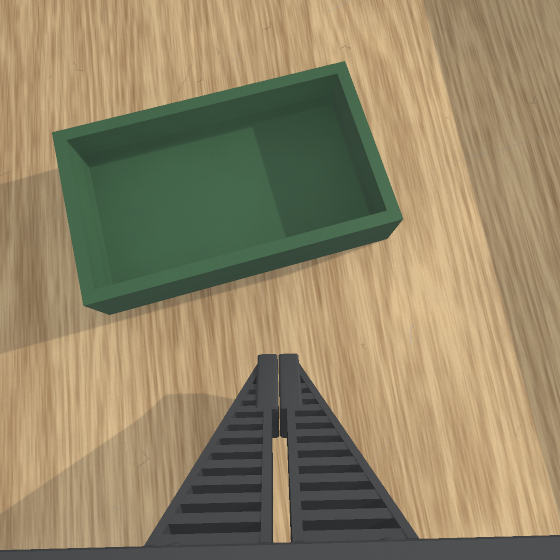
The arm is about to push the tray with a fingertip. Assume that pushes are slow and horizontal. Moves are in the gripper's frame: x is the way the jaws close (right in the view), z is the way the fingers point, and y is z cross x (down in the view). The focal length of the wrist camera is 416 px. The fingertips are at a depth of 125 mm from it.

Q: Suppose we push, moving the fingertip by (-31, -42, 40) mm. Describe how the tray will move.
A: It slides, and turns clockwise by about 30° (seen from above).

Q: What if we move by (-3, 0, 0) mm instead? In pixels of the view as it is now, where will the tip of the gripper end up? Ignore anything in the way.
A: (267, 368)
